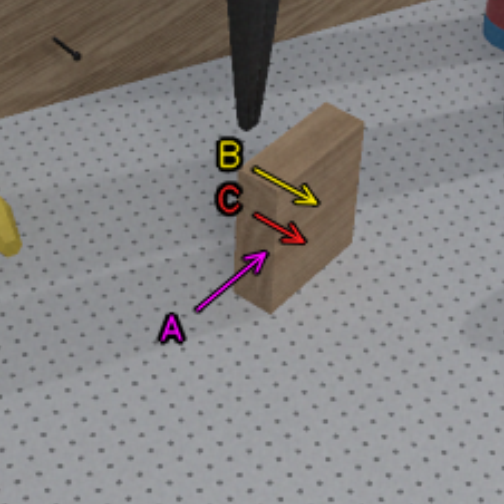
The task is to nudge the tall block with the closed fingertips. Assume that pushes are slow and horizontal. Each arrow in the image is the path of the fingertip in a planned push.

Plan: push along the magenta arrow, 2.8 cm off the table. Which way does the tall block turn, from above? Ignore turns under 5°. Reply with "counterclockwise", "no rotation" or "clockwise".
no rotation
